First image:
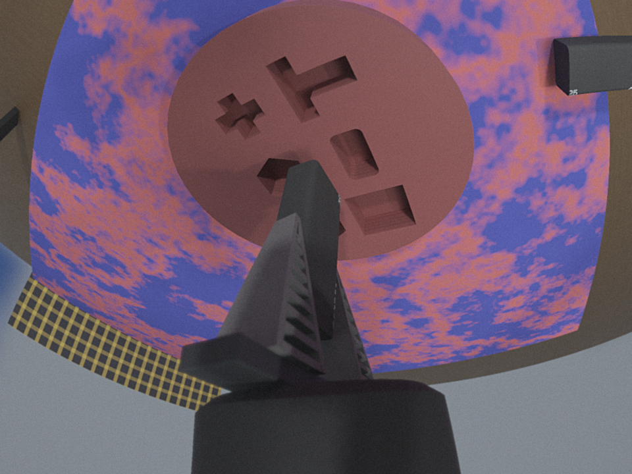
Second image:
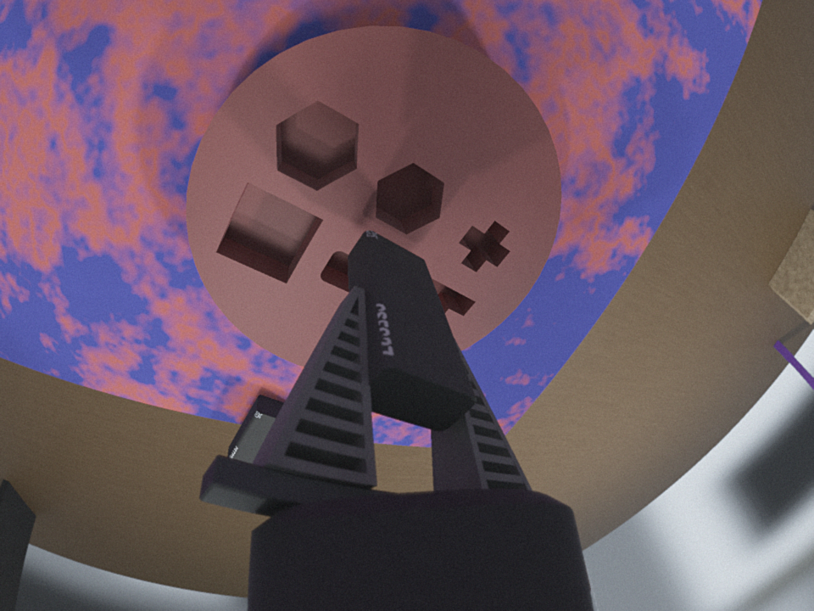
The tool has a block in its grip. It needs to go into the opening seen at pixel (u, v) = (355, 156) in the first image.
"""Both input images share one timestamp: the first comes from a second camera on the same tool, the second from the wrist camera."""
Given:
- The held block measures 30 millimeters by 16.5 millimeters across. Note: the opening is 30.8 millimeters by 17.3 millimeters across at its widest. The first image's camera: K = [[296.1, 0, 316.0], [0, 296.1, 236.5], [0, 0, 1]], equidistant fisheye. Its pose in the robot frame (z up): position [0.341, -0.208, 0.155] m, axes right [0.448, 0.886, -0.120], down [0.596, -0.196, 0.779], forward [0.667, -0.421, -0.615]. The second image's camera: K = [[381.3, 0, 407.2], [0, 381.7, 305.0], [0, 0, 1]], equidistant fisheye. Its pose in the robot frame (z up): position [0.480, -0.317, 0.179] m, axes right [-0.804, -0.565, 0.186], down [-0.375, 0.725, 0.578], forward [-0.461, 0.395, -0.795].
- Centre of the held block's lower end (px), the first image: (315, 184)
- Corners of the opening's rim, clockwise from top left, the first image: (327, 137), (359, 127), (380, 173), (351, 181)
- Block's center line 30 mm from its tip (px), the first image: (309, 231)
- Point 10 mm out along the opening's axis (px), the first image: (354, 167)
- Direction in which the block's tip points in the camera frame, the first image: [0.09, -0.79, 0.60]
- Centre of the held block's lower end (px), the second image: (387, 260)
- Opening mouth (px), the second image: (356, 277)
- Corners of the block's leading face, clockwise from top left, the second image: (366, 227), (428, 261), (405, 290), (344, 259)
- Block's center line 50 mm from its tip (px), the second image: (404, 342)
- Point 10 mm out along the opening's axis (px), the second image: (357, 289)
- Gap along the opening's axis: 15.8 mm
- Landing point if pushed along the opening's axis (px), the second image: (382, 243)
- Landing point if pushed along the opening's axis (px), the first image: (318, 165)
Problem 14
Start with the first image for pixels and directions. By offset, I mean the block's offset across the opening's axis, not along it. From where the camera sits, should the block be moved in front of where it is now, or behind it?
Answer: in front
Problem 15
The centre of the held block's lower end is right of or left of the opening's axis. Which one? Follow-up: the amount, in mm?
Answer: Left, 18.4 mm
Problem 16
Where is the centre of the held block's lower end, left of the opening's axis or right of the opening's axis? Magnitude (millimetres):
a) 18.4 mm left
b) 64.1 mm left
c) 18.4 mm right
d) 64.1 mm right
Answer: a
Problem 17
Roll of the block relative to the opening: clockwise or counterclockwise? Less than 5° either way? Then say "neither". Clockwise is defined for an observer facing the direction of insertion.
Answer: neither
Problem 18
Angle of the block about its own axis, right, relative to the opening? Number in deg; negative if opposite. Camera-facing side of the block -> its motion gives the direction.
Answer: 0
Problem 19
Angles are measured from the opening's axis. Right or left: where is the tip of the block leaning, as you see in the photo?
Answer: left
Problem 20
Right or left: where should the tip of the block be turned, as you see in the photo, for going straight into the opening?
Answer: right
